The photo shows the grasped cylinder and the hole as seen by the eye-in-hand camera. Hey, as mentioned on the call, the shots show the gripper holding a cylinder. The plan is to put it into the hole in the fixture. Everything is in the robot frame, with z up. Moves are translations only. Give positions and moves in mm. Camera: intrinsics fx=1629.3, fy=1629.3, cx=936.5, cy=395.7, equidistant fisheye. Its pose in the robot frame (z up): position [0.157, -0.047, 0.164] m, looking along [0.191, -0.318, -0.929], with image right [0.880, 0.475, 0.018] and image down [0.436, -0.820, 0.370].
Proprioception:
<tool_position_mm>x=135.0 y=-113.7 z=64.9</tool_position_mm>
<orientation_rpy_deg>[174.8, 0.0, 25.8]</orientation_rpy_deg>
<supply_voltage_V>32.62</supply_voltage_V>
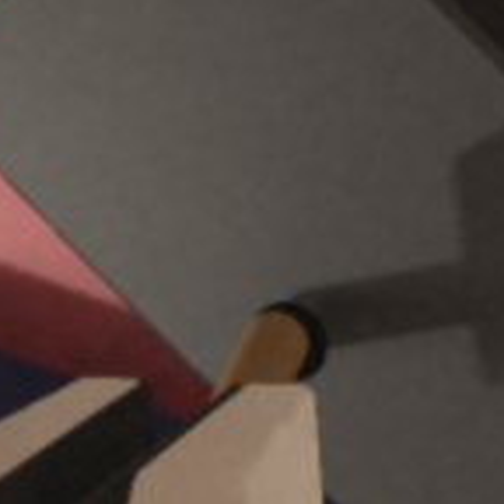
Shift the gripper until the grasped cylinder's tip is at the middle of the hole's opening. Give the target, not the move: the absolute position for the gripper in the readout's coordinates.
x=135.5 y=-114.7 z=62.3

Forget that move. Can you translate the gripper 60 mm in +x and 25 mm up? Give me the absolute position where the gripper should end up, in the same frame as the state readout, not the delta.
x=195.0 y=-113.7 z=89.9
